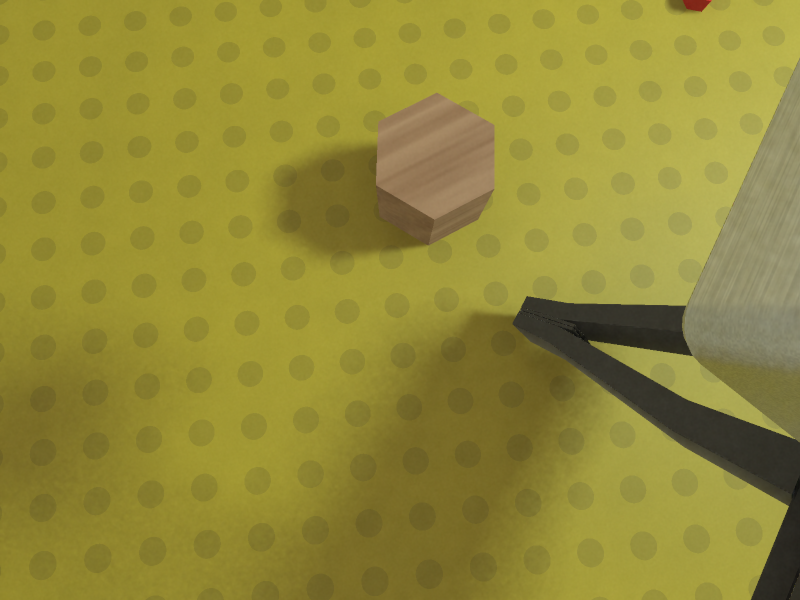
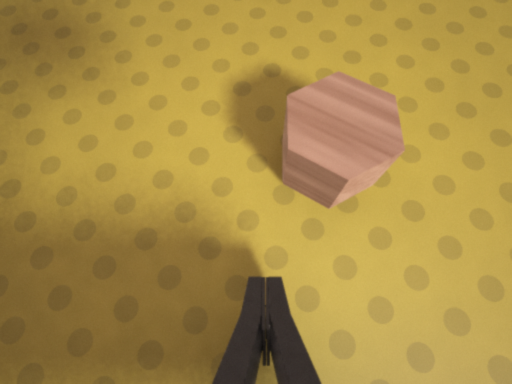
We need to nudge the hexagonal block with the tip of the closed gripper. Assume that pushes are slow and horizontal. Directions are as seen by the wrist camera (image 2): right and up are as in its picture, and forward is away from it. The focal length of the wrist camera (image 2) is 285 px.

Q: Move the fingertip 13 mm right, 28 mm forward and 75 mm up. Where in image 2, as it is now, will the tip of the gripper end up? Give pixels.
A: (289, 127)

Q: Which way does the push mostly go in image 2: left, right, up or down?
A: up

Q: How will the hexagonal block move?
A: It slides, and turns clockwise by about 45° (seen from above).

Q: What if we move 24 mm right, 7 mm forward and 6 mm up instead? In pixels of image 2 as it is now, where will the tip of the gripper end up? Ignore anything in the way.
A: (320, 274)
